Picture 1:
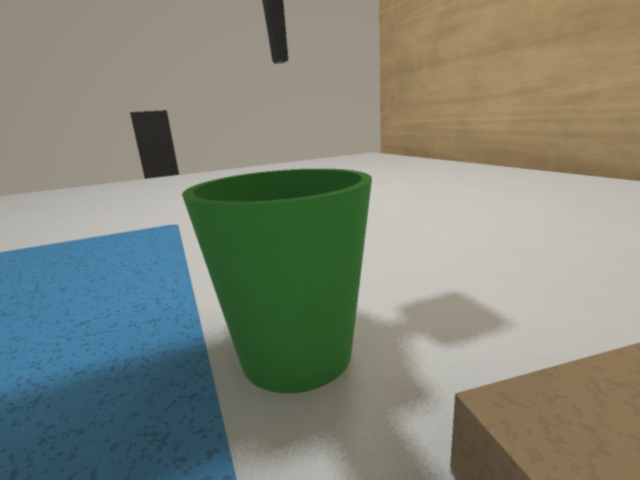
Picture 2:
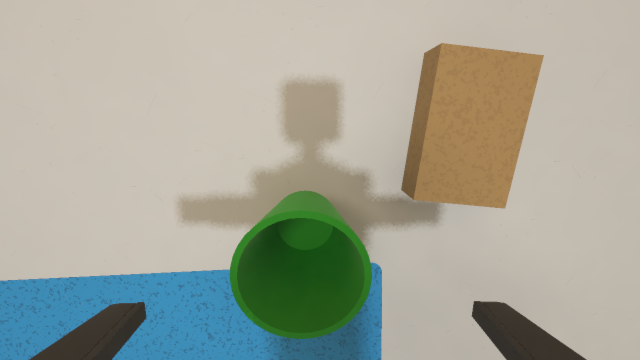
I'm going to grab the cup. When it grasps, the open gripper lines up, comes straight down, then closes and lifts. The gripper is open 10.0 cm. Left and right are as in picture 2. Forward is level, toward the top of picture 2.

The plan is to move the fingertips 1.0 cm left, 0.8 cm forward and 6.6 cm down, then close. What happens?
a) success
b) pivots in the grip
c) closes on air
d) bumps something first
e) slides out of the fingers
e

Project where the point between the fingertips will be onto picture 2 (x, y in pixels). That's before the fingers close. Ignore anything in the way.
[292, 212]

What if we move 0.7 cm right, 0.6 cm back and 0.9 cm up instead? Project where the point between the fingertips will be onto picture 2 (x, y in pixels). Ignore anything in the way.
[337, 346]

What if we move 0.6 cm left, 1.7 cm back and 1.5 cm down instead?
[295, 321]
